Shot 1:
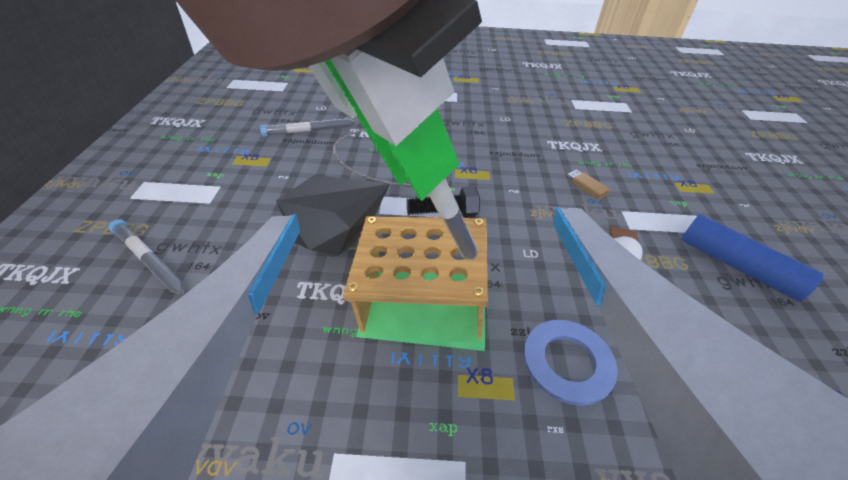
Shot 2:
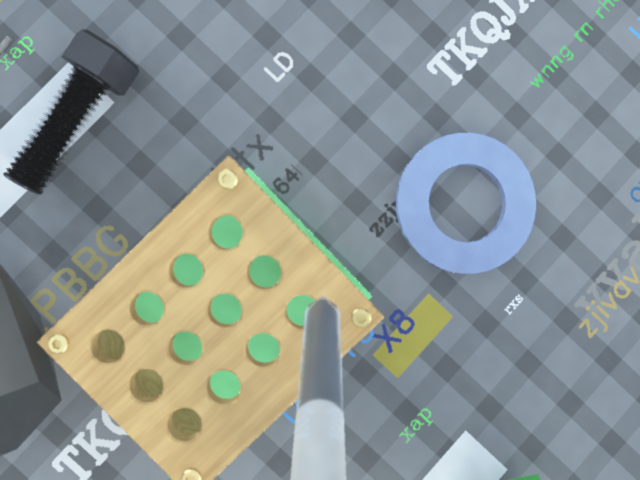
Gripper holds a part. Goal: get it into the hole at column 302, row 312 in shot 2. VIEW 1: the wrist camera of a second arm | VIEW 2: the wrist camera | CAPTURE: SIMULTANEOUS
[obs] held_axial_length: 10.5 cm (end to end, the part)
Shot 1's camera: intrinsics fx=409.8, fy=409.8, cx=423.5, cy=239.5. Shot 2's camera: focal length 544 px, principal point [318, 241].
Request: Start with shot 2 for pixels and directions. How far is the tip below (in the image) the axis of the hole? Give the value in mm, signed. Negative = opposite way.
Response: -6.3
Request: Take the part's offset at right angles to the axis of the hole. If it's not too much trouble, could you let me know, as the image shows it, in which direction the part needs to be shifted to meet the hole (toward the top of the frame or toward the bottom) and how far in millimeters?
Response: Toward the bottom of the frame, 6.3 mm
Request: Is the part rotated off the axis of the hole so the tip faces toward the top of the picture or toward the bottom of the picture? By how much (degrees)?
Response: 20° up
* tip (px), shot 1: [473, 259]
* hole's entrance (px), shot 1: [458, 273]
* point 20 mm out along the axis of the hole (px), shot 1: [458, 251]
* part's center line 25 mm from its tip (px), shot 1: [462, 238]
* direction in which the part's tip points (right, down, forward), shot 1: [0.33, 0.51, 0.80]
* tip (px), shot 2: [322, 299]
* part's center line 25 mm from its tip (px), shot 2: [321, 346]
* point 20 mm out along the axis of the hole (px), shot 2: [300, 324]
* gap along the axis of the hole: 13.9 mm
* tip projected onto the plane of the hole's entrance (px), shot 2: [322, 293]
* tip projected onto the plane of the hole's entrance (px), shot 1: [472, 274]
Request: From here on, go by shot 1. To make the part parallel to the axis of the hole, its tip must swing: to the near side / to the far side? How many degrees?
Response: 14° to the near side
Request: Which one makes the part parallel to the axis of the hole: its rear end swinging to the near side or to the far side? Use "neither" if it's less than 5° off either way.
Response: far side
